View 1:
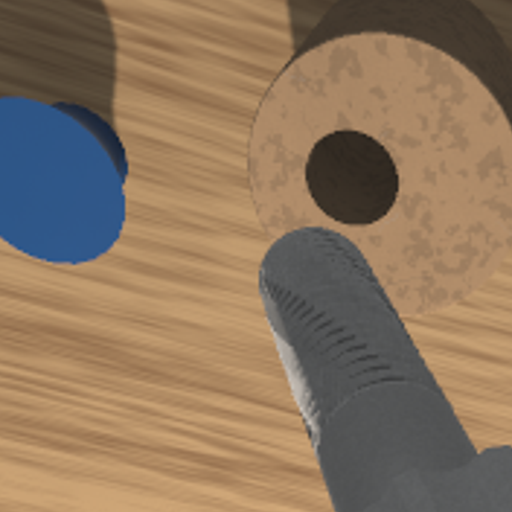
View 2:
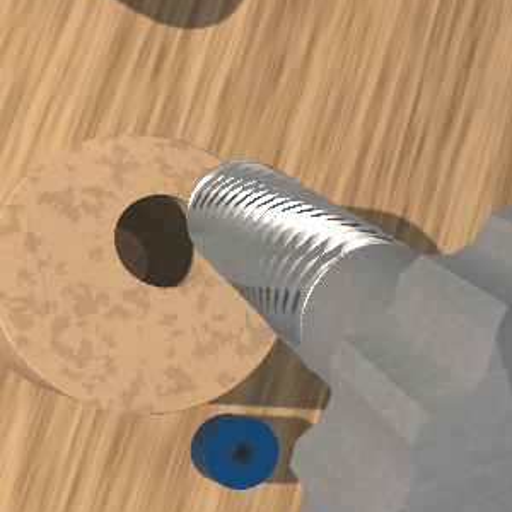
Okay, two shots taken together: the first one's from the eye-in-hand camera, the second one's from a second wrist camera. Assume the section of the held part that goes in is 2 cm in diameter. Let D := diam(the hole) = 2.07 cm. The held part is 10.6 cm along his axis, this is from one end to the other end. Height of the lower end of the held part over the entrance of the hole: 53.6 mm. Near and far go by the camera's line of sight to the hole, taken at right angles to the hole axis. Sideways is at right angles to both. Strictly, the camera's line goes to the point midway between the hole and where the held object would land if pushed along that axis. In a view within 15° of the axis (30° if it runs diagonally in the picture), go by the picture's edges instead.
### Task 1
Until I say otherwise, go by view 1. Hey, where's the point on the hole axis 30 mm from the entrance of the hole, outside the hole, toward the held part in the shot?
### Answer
[332, 230]
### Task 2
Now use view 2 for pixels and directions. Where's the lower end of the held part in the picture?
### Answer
[244, 215]
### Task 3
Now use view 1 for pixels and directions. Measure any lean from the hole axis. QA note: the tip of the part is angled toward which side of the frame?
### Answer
Left
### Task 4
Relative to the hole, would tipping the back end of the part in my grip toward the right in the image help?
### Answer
No
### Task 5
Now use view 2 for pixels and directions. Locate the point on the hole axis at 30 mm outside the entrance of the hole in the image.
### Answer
[204, 227]
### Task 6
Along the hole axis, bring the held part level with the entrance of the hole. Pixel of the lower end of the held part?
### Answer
[166, 242]
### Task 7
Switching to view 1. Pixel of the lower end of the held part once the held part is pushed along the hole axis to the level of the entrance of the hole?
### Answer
[353, 178]
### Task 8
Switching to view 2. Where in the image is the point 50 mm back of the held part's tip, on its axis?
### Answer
[359, 306]
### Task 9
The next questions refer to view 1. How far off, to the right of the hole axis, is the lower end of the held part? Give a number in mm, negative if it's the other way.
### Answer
0
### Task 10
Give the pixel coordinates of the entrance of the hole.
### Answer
[352, 179]
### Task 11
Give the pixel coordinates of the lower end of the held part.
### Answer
[313, 280]
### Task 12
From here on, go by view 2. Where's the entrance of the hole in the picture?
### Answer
[165, 241]
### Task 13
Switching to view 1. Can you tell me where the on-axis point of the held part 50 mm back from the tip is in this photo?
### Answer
[381, 427]
